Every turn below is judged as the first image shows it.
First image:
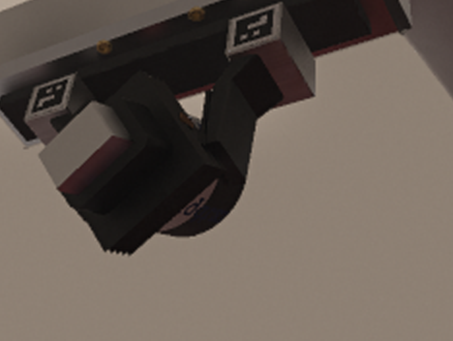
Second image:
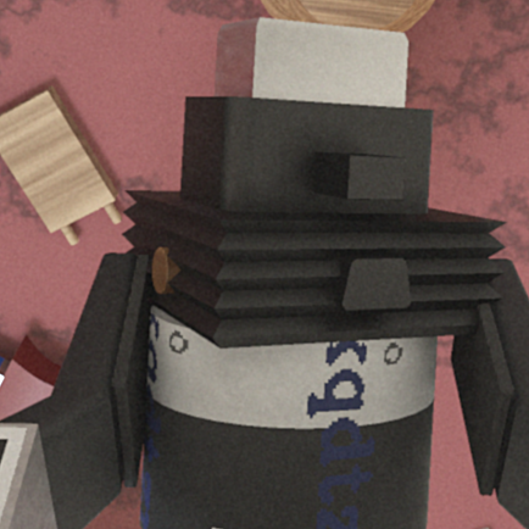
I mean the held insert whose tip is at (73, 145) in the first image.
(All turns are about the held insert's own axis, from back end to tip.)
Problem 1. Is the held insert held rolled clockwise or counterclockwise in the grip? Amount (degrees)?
26° counterclockwise
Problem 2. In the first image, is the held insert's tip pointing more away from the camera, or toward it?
toward
